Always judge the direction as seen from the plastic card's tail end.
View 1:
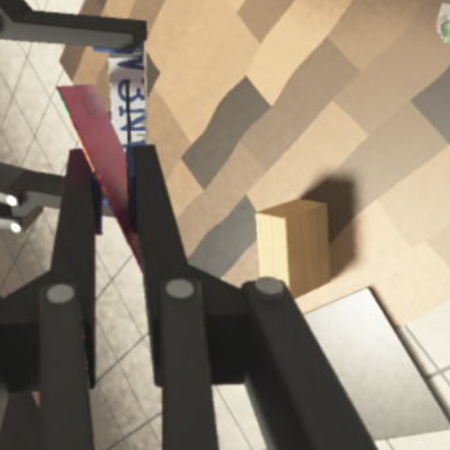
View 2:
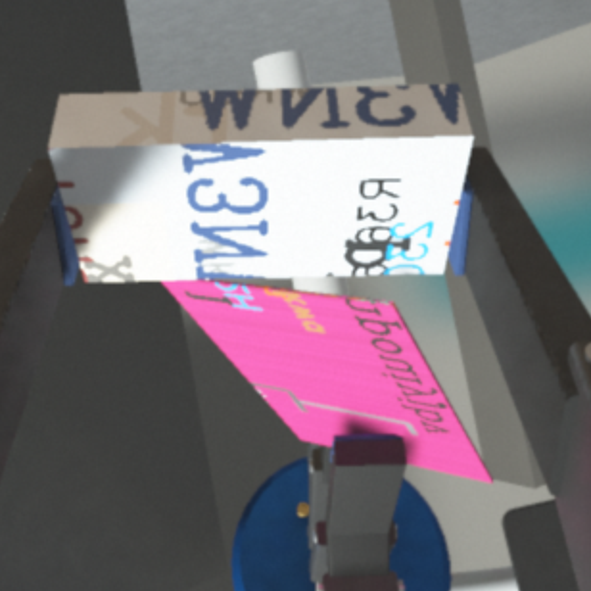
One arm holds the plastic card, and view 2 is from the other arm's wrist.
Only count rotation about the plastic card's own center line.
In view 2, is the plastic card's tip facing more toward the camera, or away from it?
Toward

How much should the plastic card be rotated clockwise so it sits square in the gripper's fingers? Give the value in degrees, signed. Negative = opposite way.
22

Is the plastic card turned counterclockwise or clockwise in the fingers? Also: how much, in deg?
Counterclockwise, 22 degrees
